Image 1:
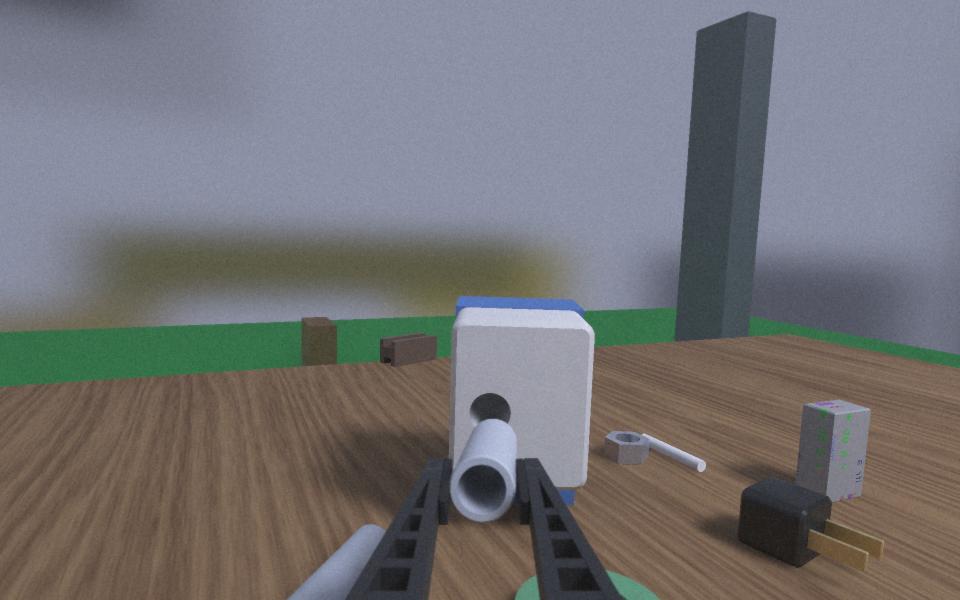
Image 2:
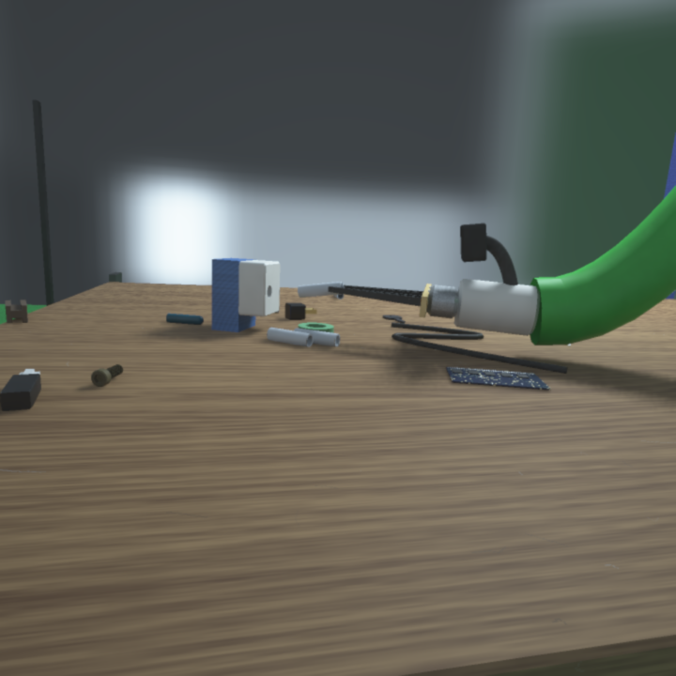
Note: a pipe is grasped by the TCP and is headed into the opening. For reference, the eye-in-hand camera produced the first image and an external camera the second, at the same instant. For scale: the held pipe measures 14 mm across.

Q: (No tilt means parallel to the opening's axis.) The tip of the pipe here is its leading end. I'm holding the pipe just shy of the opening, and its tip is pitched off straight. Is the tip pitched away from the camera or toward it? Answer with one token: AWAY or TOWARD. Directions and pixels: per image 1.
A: AWAY

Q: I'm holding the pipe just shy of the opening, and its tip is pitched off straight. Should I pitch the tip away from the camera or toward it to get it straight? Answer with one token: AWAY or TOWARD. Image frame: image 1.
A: TOWARD

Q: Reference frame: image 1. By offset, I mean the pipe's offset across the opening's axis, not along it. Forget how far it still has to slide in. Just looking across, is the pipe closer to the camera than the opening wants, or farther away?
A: closer

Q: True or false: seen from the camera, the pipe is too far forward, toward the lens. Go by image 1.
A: True

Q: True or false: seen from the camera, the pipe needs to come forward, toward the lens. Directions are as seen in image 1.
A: False

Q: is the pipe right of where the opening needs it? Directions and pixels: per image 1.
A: yes

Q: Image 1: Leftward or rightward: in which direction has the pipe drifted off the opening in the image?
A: Rightward

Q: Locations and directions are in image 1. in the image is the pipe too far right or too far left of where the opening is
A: too far right

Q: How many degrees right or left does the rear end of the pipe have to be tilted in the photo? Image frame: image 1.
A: 3° right.

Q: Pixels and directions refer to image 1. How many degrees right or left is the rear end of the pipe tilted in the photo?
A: 3° left.
